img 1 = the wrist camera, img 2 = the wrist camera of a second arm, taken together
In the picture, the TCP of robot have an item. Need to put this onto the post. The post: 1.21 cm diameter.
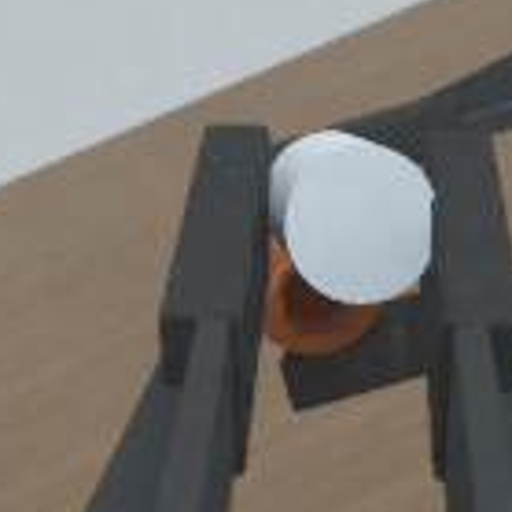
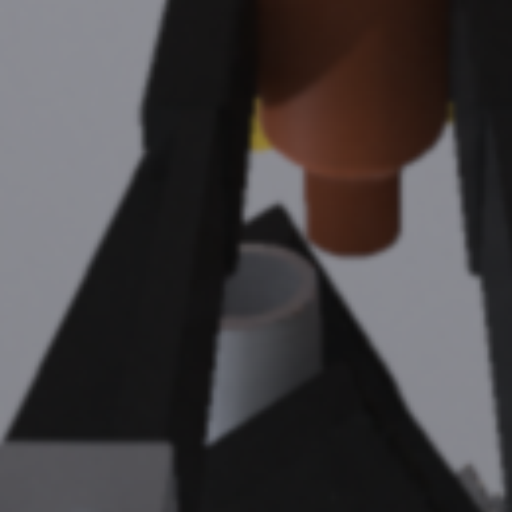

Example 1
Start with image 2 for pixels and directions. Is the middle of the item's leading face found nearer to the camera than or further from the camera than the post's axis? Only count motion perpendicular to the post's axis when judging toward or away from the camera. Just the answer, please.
nearer
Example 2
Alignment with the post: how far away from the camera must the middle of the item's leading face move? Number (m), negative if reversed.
0.0049
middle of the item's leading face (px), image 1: (328, 198)
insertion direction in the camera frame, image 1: [-0.07, 0.03, 1.00]
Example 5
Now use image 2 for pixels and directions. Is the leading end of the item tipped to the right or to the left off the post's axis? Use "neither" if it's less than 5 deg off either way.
neither
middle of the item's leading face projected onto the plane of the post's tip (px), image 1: (327, 195)
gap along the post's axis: 0.0037 m
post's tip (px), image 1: (316, 299)
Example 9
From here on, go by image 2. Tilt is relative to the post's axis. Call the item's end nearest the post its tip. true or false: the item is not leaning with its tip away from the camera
false
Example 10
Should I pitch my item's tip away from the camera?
No.
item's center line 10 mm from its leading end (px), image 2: (246, 358)
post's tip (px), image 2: (353, 228)
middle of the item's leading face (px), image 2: (243, 283)
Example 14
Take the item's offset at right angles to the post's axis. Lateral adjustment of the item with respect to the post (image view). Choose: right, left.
Right
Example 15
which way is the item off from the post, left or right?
left
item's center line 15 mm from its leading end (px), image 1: (346, 211)
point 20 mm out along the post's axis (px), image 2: (353, 363)
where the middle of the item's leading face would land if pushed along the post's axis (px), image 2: (242, 257)
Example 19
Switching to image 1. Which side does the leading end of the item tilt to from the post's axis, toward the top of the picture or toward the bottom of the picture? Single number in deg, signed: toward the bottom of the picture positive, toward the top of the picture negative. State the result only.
0
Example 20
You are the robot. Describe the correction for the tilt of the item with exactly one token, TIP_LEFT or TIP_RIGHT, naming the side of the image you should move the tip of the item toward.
TIP_RIGHT
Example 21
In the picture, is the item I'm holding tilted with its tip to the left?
Yes
